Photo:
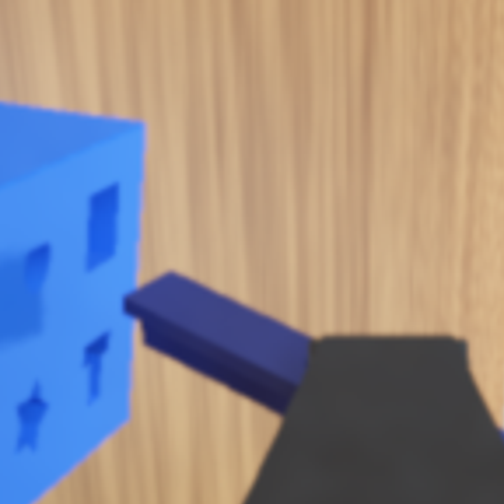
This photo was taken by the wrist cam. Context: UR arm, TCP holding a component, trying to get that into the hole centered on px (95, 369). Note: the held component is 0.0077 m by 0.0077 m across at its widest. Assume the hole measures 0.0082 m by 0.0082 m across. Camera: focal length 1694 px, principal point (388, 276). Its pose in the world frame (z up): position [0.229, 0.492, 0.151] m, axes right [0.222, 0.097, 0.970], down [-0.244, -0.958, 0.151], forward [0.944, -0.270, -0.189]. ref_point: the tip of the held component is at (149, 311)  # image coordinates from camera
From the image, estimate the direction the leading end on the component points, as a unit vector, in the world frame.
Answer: [0.43, 0.10, -0.90]
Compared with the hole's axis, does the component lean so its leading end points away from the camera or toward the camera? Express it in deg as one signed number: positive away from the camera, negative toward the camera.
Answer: 22.2
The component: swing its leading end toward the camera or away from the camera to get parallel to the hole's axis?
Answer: Toward
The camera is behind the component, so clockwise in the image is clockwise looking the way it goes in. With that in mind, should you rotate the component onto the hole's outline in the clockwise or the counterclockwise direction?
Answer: Rotate it in the clockwise direction.
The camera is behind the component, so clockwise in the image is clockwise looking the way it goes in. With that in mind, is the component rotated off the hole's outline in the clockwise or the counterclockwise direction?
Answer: It's rotated off in the counterclockwise direction.
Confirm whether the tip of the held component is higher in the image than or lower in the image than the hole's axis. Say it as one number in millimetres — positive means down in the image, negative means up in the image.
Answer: -7.9
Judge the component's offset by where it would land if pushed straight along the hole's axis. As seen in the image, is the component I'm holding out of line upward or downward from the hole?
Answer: upward
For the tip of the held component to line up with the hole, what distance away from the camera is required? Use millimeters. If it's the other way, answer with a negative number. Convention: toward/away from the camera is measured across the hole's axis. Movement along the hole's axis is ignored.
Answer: 9.0
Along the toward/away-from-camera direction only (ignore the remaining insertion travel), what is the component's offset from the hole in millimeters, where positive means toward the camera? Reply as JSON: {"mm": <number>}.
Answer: {"mm": 9.0}
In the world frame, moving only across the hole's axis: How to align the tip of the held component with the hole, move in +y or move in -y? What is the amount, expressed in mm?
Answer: -y, 10.5 mm
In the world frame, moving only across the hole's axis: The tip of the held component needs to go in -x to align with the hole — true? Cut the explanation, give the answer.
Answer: No
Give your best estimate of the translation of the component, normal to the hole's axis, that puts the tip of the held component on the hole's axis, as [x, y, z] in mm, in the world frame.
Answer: [5.8, -10.5, 0.0]
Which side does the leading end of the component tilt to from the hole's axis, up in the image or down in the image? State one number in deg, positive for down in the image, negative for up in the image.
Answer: -13.8
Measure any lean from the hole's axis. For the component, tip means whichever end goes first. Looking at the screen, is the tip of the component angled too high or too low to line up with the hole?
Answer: Too high
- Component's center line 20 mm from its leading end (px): (275, 374)
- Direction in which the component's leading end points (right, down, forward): [-0.77, -0.34, 0.55]
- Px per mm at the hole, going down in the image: 8.2
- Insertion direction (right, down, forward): [-0.97, -0.15, 0.19]
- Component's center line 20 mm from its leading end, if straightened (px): (315, 338)
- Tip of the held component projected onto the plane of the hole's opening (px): (80, 299)
